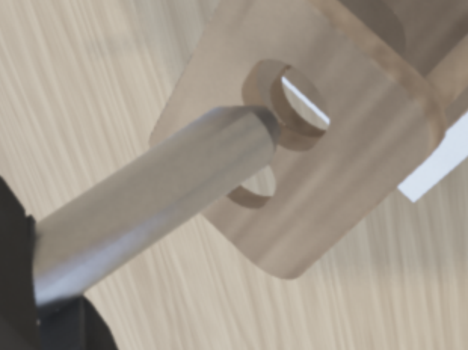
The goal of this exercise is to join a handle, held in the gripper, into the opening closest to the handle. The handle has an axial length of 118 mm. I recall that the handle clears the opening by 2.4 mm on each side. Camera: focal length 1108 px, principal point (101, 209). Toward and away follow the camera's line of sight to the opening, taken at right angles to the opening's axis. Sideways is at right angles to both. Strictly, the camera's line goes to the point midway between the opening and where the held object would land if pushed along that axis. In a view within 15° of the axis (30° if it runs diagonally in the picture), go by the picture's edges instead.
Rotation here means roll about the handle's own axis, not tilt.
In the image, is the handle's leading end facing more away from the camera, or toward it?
away

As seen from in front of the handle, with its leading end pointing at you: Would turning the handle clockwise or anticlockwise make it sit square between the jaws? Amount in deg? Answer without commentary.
0 degrees

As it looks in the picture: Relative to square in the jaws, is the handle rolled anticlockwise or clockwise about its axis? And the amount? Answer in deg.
0 degrees
